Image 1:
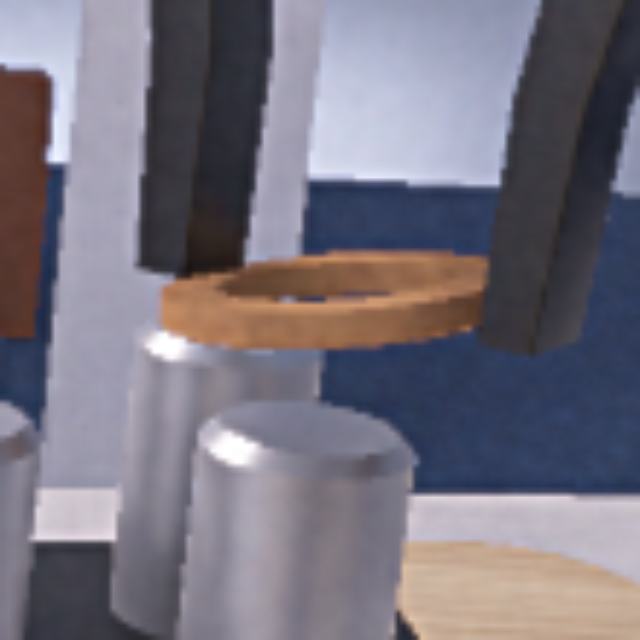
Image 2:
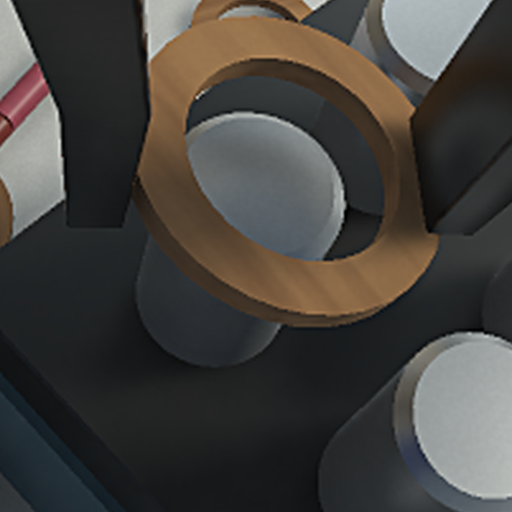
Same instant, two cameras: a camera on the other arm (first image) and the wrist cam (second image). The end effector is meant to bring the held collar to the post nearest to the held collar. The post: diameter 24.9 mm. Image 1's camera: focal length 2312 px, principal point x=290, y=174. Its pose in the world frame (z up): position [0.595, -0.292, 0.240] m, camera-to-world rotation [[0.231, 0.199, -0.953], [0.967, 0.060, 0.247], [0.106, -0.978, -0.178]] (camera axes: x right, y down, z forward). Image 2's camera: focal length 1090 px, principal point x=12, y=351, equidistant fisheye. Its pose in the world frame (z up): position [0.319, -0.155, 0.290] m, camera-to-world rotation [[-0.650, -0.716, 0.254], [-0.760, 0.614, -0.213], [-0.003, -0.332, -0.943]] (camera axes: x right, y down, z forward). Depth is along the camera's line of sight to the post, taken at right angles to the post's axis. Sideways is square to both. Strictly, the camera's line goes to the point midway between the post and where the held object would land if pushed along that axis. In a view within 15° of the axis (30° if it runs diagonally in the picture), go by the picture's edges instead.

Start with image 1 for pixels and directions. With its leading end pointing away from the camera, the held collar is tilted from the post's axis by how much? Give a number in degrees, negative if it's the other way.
-3.5

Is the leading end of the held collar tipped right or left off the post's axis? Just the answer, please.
right

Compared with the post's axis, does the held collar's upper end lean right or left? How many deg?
9.7° left

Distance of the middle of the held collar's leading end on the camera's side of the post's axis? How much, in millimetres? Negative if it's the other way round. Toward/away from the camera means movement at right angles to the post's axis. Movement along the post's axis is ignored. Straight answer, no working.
-4.4

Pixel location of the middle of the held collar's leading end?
x=338, y=315

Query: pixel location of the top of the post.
x=308, y=427

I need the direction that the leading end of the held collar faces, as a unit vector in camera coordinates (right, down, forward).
[0.06, 0.99, 0.11]

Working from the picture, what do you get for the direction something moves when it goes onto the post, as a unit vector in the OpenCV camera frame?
[-0.11, 0.98, 0.18]

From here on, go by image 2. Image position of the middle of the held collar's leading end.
x=283, y=171

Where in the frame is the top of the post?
x=258, y=184

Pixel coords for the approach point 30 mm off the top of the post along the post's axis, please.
x=311, y=56

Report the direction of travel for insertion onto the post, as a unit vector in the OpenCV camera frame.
[0.00, 0.33, 0.94]

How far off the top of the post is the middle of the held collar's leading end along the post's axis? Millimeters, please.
12.4 mm

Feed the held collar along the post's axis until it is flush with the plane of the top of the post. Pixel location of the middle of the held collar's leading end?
x=262, y=216

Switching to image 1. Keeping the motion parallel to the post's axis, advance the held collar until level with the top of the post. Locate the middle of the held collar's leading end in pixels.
x=326, y=419

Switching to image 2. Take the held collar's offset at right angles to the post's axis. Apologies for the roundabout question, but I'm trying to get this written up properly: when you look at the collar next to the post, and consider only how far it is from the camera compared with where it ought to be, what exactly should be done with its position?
Move it farther from the camera

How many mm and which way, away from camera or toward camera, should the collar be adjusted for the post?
4.3 mm away from the camera.

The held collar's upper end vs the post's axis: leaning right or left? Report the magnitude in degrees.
8.8° right

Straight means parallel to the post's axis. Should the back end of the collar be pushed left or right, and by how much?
Left, 8.8°
